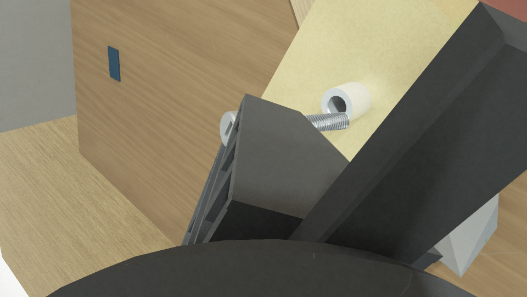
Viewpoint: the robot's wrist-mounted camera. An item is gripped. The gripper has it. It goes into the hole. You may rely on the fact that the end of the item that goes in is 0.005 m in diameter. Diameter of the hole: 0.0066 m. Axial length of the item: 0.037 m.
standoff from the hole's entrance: 7.0 mm
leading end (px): [344, 120]
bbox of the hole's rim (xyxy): [327, 96, 345, 117]
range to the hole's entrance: 13.9 cm
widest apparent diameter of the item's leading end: 17 px
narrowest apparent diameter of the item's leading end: 11 px
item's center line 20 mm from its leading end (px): [285, 126]
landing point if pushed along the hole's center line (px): [357, 114]
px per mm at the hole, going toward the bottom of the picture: 3.3
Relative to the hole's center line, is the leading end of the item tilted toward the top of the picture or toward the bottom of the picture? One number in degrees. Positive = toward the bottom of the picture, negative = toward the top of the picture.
+13.6
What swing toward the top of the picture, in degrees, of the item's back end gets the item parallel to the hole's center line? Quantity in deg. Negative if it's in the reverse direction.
-13.6
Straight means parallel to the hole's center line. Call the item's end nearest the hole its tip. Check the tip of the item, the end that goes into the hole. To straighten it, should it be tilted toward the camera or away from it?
Away from it
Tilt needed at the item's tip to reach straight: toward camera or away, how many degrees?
Away, 10.2°
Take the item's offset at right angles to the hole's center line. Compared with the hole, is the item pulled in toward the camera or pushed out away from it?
Pulled in
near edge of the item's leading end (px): [349, 118]
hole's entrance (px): [336, 106]
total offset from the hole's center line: 7.7 mm
